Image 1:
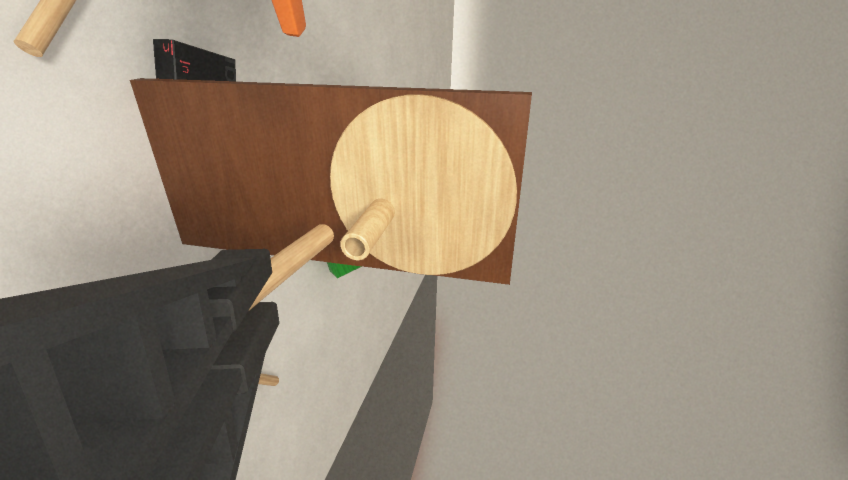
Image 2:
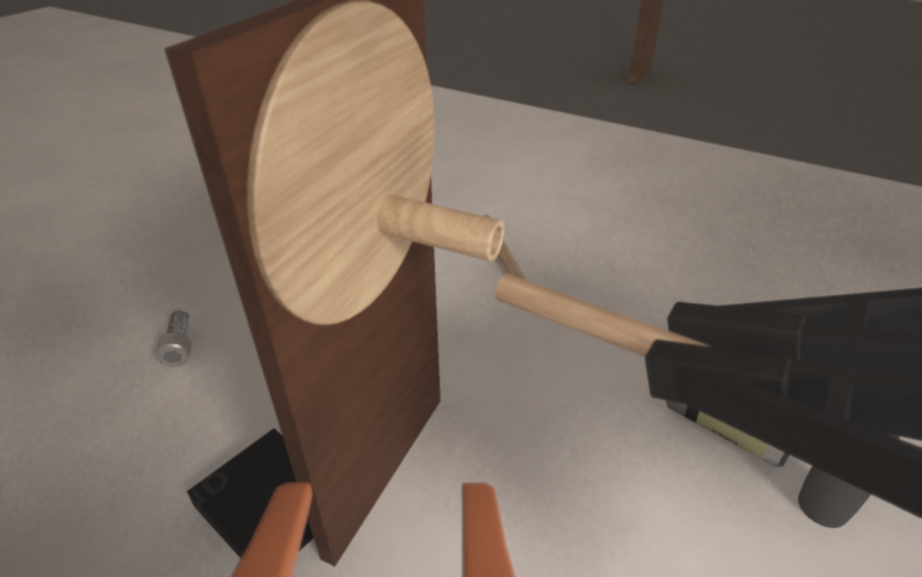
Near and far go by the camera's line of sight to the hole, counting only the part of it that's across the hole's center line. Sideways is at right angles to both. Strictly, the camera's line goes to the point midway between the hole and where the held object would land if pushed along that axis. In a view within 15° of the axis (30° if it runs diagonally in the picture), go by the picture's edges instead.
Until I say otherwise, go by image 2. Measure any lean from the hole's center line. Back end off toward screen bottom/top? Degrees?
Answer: Toward screen bottom, 4°
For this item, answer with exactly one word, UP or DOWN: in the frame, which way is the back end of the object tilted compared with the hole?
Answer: DOWN
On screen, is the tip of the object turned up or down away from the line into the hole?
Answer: up
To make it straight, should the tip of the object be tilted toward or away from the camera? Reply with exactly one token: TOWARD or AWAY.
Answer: TOWARD
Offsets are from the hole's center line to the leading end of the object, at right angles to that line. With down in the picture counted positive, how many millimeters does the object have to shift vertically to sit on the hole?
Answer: -12 mm
